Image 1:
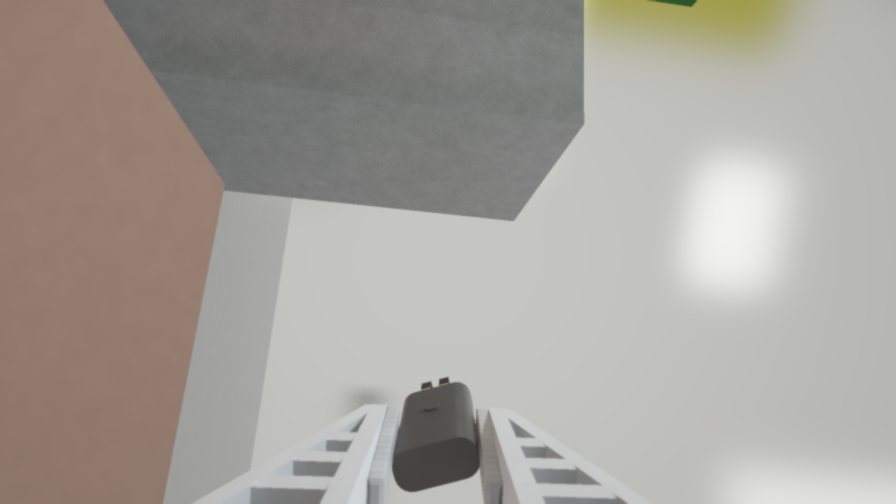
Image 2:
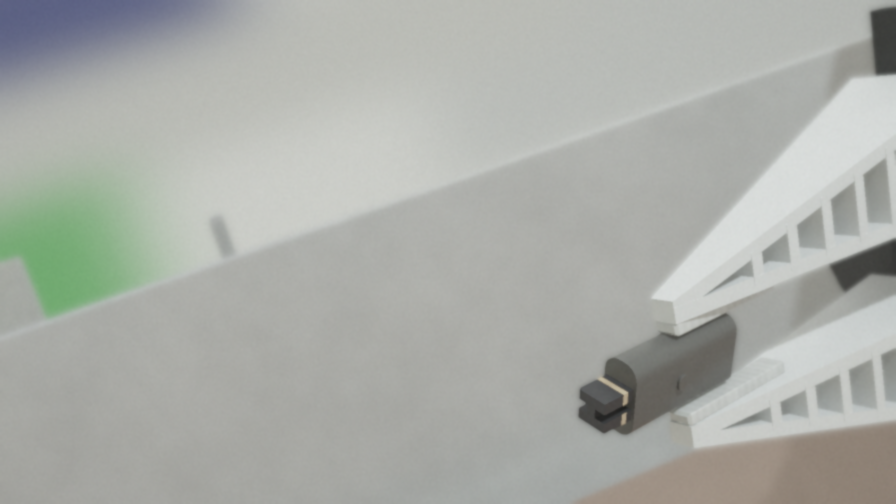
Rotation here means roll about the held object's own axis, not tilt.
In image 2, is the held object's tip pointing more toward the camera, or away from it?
toward
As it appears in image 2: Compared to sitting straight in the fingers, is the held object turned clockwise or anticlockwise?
clockwise
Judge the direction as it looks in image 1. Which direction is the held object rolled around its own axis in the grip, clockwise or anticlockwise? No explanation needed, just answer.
anticlockwise
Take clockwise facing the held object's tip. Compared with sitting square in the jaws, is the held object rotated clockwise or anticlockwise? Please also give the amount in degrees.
16.8 deg clockwise
